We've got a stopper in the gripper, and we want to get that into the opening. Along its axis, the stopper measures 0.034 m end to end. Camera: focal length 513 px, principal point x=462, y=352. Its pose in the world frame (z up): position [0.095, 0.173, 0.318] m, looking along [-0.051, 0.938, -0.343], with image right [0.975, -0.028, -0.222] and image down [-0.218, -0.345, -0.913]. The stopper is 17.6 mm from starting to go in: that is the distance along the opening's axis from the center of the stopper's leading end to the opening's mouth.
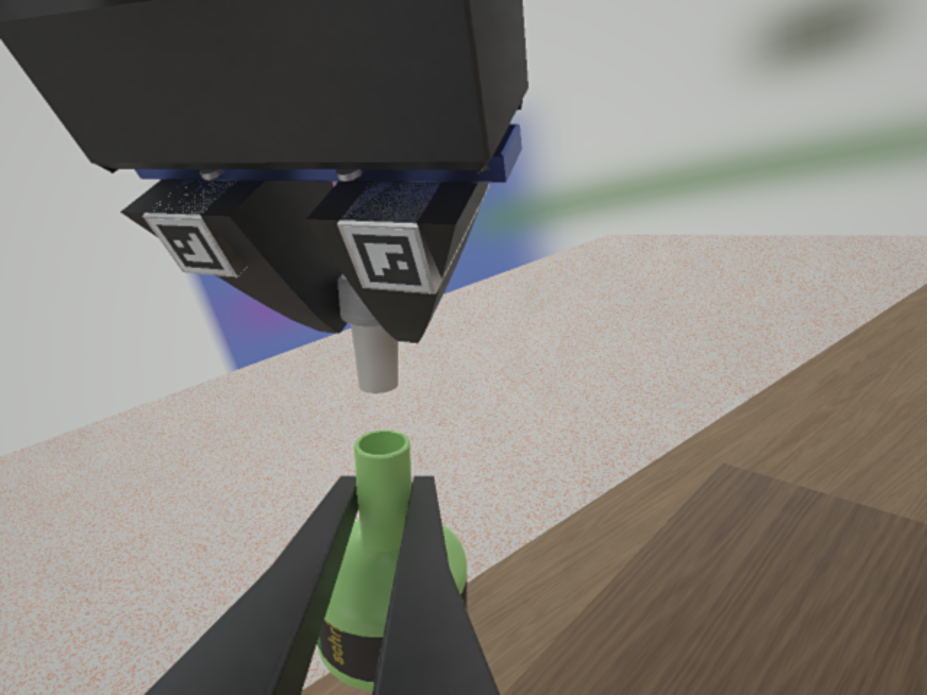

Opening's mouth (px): x=382, y=442
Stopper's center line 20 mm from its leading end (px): x=374, y=323
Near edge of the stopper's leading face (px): x=379, y=393
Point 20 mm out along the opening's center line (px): x=378, y=383
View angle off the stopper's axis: 67°
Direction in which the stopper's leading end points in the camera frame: [0.00, 0.94, 0.34]
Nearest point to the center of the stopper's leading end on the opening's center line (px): x=378, y=391
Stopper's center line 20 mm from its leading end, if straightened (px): x=374, y=323
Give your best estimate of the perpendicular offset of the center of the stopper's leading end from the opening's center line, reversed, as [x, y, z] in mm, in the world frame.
[0.6, -4.2, -0.1]
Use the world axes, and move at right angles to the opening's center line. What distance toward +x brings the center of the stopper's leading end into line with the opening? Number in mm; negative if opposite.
1
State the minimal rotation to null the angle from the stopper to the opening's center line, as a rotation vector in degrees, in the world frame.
[0, 0, 0]
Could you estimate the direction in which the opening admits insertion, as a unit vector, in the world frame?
[-0.22, -0.01, -0.97]
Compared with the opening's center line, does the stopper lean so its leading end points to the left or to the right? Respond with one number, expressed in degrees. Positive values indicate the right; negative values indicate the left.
0
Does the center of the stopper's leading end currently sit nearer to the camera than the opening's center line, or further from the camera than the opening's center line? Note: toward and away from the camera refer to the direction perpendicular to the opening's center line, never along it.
Further
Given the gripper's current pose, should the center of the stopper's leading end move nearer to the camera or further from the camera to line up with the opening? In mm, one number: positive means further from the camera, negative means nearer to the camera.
-4
